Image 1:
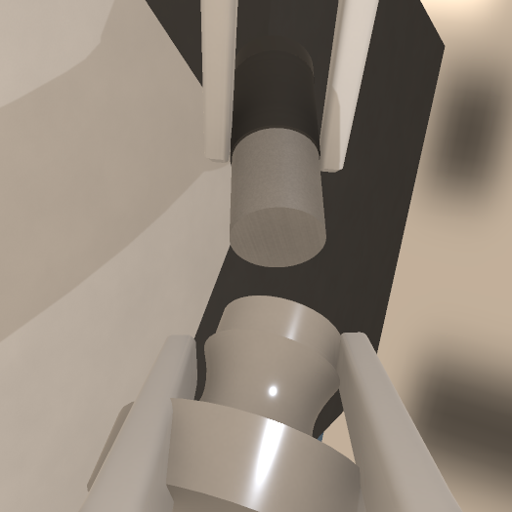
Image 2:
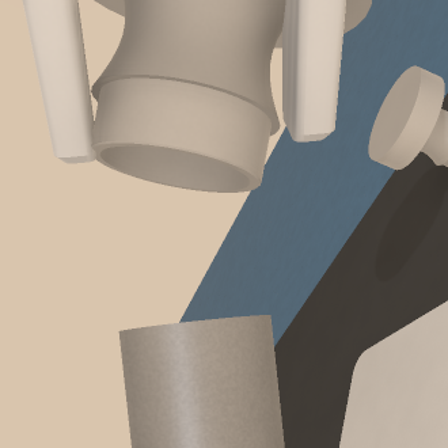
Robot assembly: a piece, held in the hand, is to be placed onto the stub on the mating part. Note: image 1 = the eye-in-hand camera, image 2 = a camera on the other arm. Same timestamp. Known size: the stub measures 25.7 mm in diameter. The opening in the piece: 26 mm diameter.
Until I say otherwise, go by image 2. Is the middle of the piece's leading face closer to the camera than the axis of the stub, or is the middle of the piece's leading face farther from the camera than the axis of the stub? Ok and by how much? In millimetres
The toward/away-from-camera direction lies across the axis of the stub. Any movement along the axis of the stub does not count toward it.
Farther, 2.3 mm

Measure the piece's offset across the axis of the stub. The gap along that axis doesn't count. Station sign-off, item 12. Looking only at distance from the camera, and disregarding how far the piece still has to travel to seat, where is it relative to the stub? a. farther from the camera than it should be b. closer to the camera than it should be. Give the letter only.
a

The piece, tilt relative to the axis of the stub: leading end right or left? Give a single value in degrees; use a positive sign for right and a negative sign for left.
-16

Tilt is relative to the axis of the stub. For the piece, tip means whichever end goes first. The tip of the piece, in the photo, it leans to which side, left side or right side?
left

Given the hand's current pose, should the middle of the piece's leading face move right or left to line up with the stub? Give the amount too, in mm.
Right, 0.5 mm

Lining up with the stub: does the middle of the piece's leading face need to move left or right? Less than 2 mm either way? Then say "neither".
neither
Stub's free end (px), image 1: (277, 239)
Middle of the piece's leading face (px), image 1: (281, 330)
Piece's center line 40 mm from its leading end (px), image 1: (231, 496)
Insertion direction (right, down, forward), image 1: [-0.01, -0.79, 0.61]
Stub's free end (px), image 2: (194, 323)
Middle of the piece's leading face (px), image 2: (175, 169)
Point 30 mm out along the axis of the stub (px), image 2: (175, 145)
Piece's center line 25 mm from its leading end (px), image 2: (201, 25)
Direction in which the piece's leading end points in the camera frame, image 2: [-0.18, 0.98, 0.01]
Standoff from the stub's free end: 26.5 mm
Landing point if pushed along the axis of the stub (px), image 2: (191, 324)
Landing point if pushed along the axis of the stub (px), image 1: (279, 244)
